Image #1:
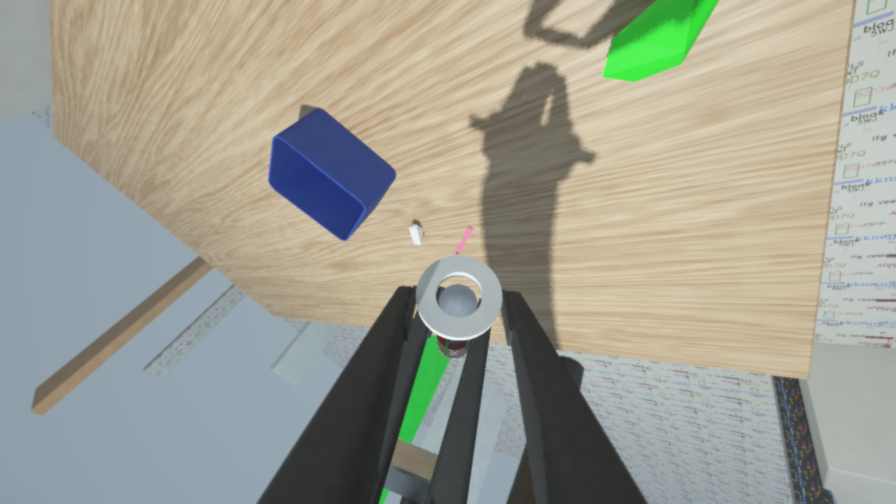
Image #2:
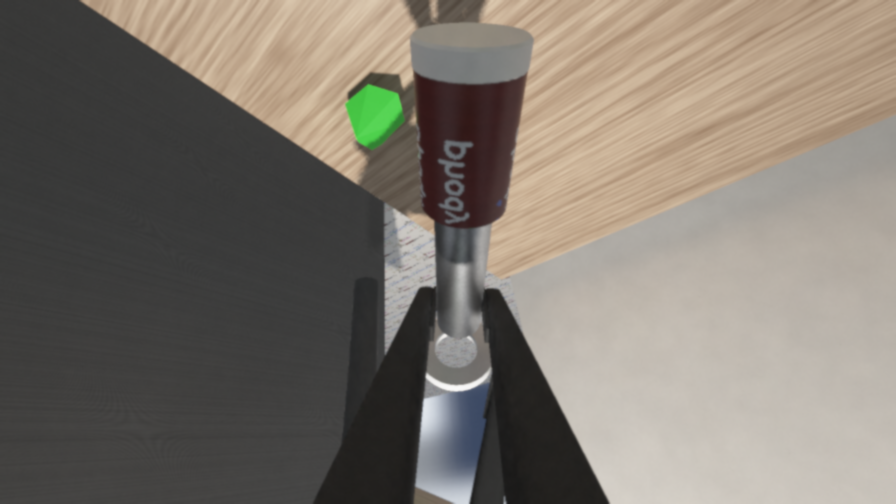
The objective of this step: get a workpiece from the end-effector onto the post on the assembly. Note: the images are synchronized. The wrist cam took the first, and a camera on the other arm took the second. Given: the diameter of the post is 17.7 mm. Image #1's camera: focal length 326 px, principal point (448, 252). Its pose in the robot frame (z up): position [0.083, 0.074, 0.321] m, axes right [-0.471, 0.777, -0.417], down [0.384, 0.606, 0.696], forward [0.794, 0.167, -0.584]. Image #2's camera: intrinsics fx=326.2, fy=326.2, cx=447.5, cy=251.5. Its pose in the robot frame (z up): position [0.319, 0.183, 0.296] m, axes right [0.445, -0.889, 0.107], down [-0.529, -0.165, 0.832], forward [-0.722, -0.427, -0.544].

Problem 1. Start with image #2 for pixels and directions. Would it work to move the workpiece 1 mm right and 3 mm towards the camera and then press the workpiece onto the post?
No. That move goes the wrong way. Shift the workpiece 1 mm right and 3 mm away from the camera. Then guide it straight on.
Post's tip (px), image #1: (458, 302)
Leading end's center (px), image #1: (458, 297)
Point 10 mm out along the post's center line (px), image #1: (458, 295)
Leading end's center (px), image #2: (456, 347)
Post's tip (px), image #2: (458, 319)
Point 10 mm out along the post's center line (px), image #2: (457, 332)
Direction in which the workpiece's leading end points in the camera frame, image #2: [0.00, -0.72, -0.69]
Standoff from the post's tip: 17 mm
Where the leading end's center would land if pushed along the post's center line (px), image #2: (456, 326)
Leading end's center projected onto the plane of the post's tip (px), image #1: (457, 308)
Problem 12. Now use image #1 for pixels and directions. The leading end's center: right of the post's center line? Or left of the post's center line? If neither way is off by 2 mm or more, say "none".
none
